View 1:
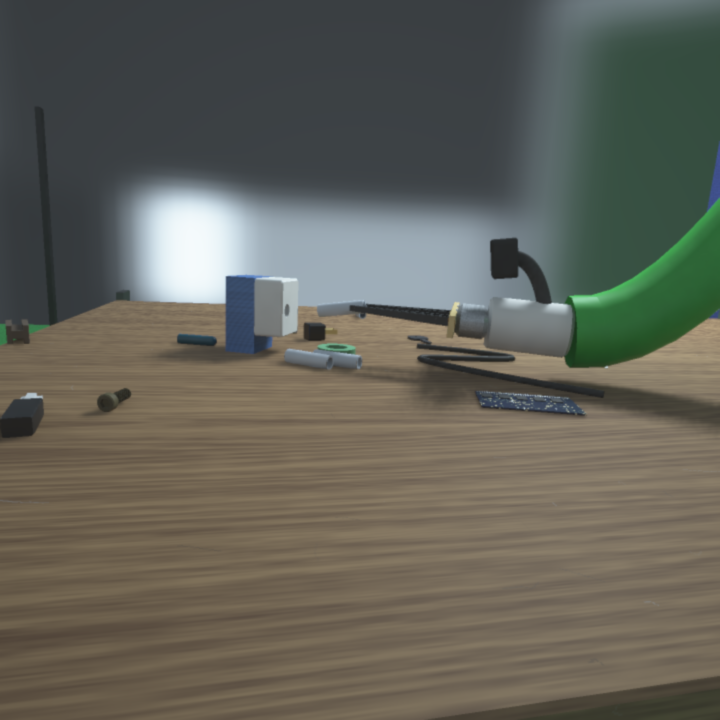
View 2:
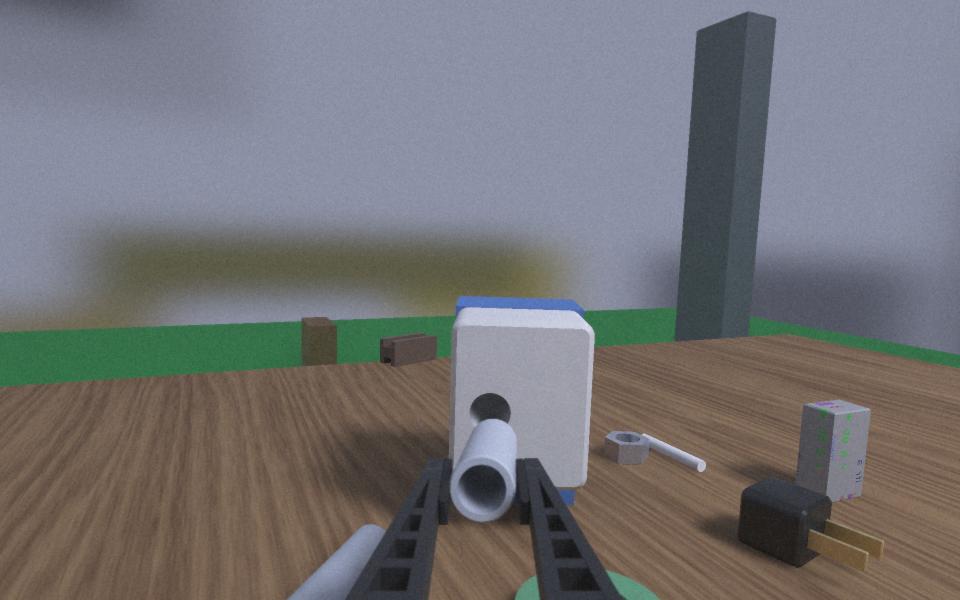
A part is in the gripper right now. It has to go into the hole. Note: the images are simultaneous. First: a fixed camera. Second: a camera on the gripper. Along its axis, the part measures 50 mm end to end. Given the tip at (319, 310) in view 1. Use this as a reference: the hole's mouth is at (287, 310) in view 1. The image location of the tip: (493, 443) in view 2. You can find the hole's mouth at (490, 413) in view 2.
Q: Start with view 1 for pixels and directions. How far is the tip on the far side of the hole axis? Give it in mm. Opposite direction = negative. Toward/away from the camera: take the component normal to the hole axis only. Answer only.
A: +1
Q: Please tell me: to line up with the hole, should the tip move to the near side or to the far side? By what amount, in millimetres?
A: near side, 1 mm
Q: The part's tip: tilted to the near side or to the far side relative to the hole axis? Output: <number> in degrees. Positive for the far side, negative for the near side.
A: +4
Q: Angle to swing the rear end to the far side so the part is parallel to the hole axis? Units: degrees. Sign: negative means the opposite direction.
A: +4
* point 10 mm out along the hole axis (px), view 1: (295, 311)
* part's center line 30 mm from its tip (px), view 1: (346, 308)
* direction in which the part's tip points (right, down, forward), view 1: [-0.95, 0.06, 0.30]
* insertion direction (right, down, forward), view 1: [-0.97, -0.10, 0.21]
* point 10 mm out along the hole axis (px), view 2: (490, 422)
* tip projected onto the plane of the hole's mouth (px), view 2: (492, 406)
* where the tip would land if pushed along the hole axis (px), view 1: (287, 308)
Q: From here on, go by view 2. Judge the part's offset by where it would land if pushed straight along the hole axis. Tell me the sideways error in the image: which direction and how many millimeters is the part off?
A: Right, 1 mm
